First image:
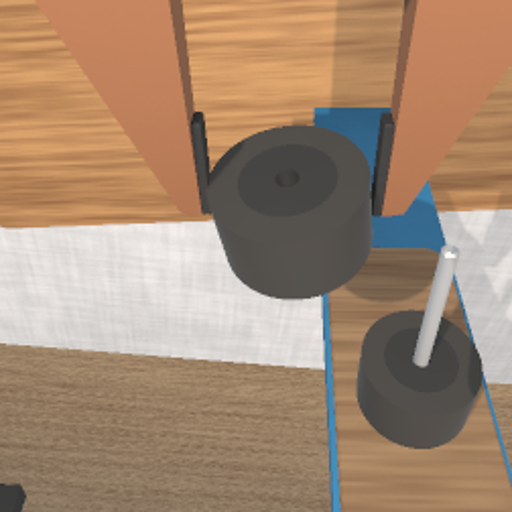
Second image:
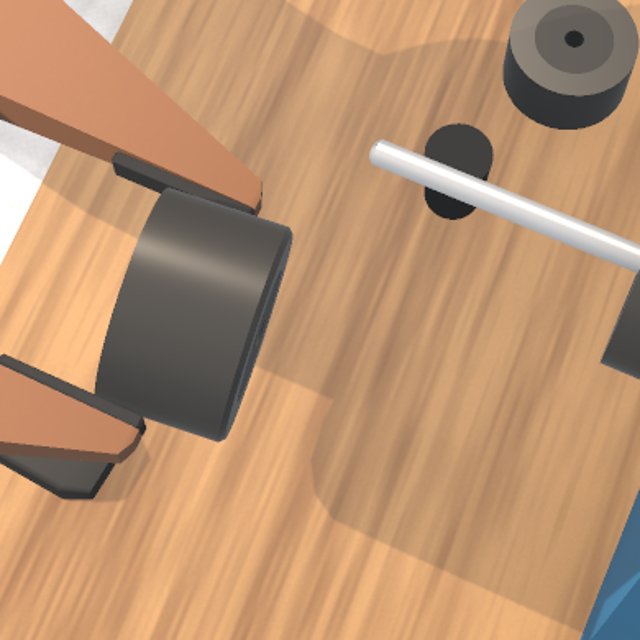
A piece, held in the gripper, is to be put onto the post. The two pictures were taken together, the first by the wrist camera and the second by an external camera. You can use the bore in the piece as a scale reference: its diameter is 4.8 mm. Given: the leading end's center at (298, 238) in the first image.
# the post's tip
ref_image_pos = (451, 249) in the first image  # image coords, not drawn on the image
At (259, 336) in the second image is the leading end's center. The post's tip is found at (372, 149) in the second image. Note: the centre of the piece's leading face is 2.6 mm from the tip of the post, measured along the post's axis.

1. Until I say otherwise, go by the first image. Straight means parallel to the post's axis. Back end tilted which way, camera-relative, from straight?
Toward the camera.
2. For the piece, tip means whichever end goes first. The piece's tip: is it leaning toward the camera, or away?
away
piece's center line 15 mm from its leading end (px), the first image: (289, 191)
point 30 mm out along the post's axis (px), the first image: (482, 137)
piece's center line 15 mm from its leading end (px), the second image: (159, 303)
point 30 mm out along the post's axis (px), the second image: (191, 75)
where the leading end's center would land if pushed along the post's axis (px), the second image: (275, 343)
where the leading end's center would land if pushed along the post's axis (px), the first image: (298, 247)
